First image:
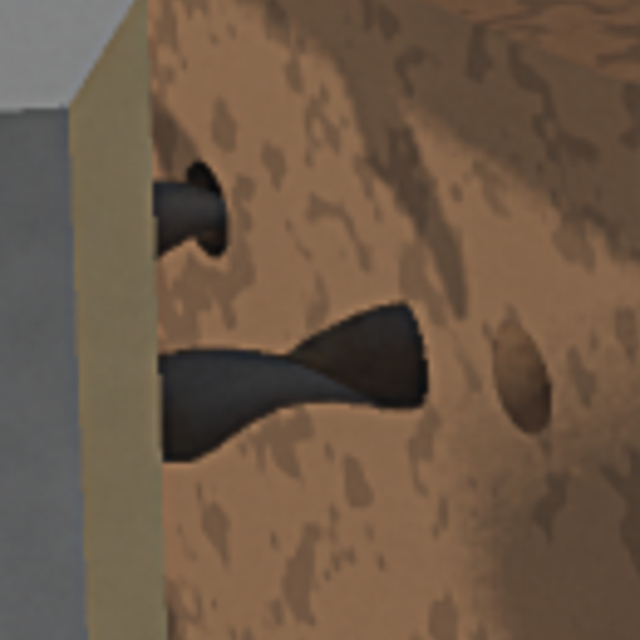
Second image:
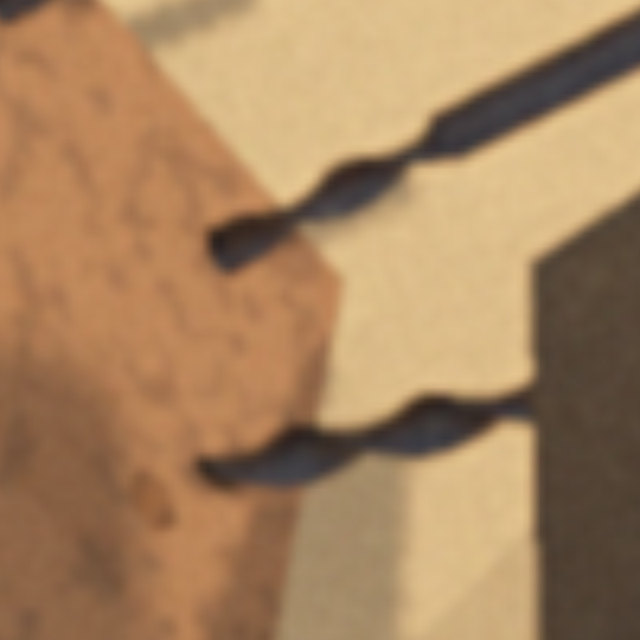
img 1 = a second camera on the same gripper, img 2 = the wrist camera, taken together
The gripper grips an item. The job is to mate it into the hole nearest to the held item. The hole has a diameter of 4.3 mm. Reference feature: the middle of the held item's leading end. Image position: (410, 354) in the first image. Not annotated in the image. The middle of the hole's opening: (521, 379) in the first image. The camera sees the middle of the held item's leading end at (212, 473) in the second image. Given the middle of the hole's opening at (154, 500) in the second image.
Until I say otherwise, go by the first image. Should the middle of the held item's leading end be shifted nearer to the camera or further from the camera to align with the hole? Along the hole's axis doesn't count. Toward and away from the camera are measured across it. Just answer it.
Nearer

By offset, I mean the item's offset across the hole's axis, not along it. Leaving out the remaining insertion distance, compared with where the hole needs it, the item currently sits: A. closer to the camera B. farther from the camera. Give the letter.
B

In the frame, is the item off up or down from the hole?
up

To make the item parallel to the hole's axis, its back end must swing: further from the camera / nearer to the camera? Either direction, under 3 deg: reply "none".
Further

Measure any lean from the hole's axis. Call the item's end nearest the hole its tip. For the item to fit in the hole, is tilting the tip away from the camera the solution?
No

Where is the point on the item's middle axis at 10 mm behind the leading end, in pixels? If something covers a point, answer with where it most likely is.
(195, 403)

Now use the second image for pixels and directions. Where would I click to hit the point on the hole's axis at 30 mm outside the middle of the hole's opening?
(543, 325)

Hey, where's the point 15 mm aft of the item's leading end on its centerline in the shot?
(399, 430)

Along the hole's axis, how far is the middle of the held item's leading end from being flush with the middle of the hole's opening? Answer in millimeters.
3.6 mm

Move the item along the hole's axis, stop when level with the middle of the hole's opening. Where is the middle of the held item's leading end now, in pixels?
(169, 492)

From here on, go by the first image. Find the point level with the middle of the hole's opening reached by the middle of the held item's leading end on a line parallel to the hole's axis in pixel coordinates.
(495, 337)
